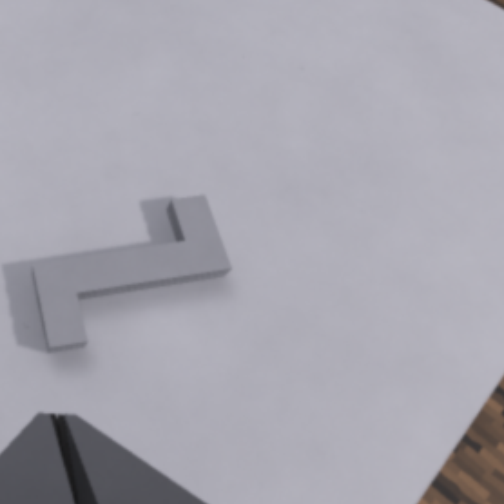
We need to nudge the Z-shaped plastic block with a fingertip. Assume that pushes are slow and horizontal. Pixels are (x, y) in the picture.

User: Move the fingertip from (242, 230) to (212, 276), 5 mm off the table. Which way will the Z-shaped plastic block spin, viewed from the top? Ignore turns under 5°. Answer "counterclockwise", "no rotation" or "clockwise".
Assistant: clockwise
